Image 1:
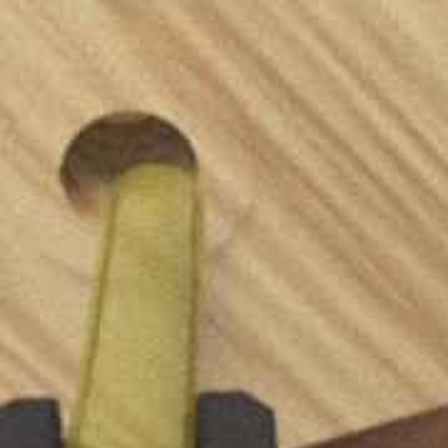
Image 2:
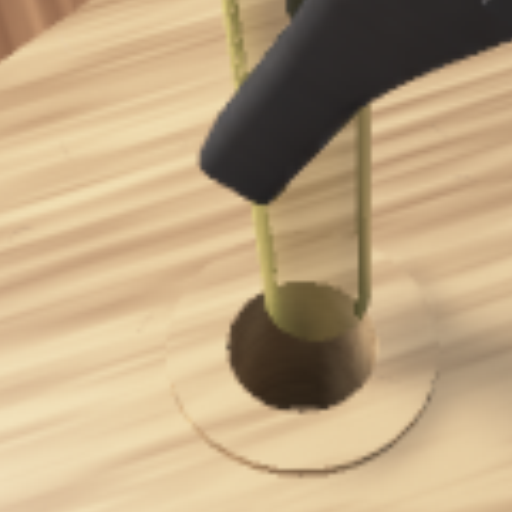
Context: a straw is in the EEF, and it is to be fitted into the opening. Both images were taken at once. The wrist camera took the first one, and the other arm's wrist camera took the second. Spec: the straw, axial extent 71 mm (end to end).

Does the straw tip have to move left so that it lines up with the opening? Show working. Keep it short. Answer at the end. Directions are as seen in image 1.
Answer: Tip at [155, 208], opening at [129, 173]
Gap along the axis ≈ 7.1 mm
Pushed straight in, it lands at [153, 178]
Its miss has a component of 23.7 px right
Scale that way ≈ 8.82 px/mm
Offset = 23.7 / 8.82 = 2.7 mm
So: Yes

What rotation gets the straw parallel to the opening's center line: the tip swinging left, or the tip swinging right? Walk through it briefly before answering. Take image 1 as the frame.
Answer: Tip at [155, 208]
30 mm back along its center line: [139, 369]
If it were straight, that would be at [168, 369]
The difference has a component of 28.9 px left
At about 11.02 px/mm, that's 28.9 / 11.02 = 2.6 mm
Its tail end leans asin(2.6 / 30) = 5° that way, so its tip points right
So: Left

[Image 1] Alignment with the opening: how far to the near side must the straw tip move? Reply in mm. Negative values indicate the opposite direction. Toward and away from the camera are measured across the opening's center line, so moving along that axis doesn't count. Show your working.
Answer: Image 1: tip at [155, 208], opening at [129, 173]
Image 2: tip at [317, 291], opening at [302, 345]
Let g be the gap along the axis, d the offset away from image 1's camera, and s the offset to the right in image 1
s ≈ 2.7 mm
In image 1 it looks 3.9 mm out along the axis: 0.46 g + 0.89 d - 0.02 s = 3.9
In image 2 it looks 5.4 mm out along the axis: 0.48 g - 0.3 d + 0.82 s = 5.4
Solving: g = 7.1 mm, d = 0.8 mm
So: +0.8
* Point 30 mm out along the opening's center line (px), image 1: [136, 321]
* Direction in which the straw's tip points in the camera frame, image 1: [0.07, -0.56, 0.83]
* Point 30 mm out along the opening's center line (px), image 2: [299, 179]
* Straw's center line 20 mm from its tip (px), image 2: [310, 192]
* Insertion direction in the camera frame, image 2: [0.04, 0.46, 0.89]
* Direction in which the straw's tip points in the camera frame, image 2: [0.07, 0.39, 0.92]
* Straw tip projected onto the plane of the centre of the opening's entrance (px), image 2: [317, 326]

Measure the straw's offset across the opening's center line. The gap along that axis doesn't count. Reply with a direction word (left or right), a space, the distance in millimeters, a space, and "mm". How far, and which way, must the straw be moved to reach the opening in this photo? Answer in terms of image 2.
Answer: left 1.6 mm
